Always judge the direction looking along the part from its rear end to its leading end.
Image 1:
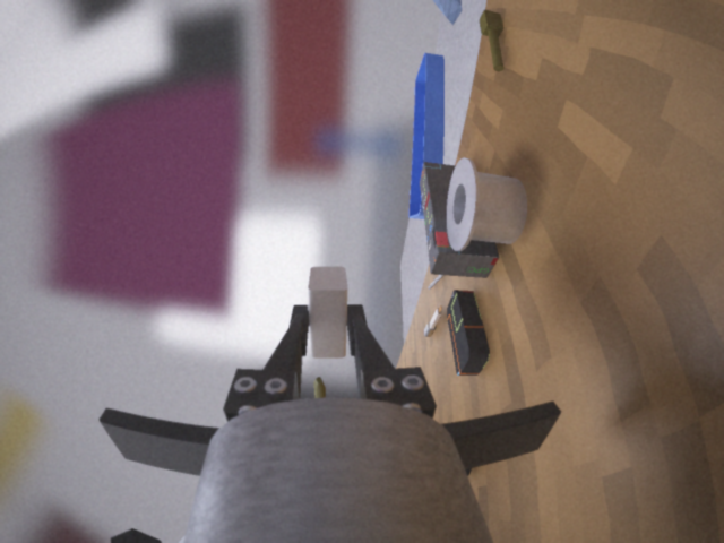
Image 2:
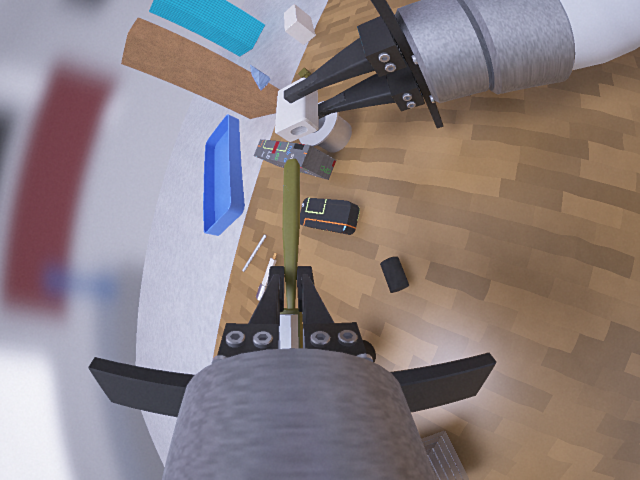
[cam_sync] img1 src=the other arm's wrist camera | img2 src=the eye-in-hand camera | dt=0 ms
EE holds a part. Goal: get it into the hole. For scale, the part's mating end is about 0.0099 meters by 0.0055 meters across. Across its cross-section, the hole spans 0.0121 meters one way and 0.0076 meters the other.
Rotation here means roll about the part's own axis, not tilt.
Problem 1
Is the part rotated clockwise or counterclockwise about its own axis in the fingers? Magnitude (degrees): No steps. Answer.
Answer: counterclockwise, 24°
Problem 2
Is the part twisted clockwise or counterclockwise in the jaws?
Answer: counterclockwise
